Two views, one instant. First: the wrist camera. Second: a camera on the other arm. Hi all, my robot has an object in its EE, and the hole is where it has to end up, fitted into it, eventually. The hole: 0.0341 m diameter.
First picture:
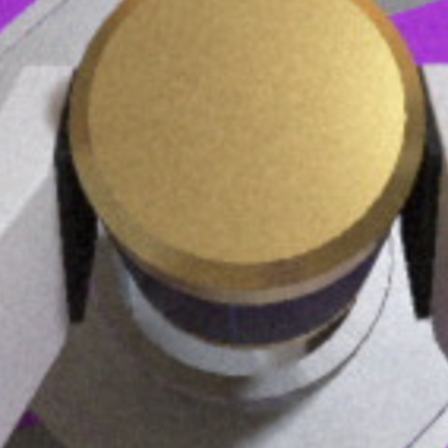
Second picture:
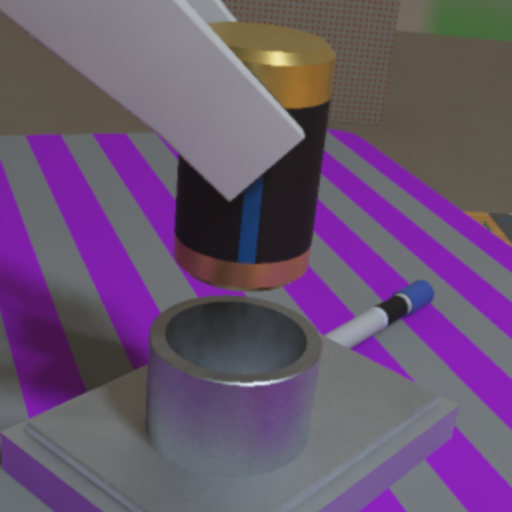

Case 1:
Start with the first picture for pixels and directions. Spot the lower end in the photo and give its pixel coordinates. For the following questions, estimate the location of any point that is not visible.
(250, 228)
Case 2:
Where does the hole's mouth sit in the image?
(239, 252)
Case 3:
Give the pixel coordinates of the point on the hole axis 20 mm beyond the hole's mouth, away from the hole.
(238, 222)
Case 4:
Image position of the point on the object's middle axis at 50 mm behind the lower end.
(246, 113)
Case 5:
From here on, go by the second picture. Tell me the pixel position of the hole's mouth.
(236, 335)
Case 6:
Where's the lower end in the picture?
(240, 264)
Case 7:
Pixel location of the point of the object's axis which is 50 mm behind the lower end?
(261, 43)
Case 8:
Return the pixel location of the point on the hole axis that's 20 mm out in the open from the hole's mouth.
(243, 261)
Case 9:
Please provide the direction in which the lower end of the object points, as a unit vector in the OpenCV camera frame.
[-0.12, 0.88, 0.46]
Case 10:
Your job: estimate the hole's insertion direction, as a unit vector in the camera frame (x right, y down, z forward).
[-0.12, 0.88, 0.46]
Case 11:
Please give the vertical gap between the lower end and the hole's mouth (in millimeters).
19.8 mm
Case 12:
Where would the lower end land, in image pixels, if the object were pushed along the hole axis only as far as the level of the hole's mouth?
(234, 338)
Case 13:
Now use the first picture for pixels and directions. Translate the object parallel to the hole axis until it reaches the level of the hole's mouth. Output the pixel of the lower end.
(250, 257)
